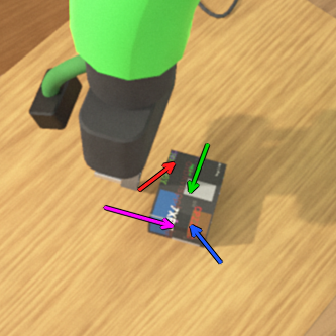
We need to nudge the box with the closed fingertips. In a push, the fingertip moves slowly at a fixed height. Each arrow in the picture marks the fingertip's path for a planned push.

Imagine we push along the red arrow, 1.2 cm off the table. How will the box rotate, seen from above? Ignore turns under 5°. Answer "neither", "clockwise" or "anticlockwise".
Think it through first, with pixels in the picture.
The push goes from (139, 189) to (173, 164).
In the picture, it goes mostly right.
The center of mass is at (187, 198).
The push's line passes above the center of mass.
Pushing right, above the center of mass, turns it clockwise.
Answer: clockwise
